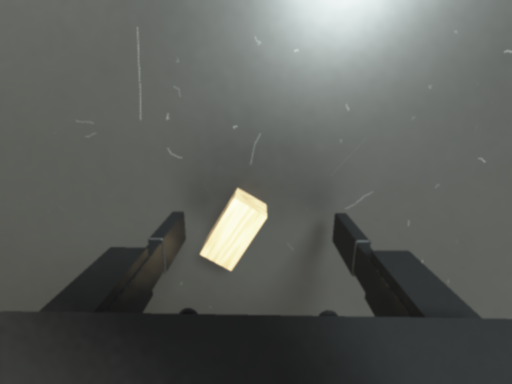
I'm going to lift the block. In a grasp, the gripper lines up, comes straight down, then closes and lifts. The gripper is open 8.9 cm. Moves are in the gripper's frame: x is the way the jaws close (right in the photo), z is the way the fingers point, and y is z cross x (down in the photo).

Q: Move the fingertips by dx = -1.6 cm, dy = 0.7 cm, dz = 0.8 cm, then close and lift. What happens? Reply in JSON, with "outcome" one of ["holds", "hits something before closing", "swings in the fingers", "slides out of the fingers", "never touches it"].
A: {"outcome": "holds"}

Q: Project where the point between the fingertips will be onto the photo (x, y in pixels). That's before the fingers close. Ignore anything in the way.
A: (234, 231)

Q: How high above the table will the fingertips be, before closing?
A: 1.3 cm
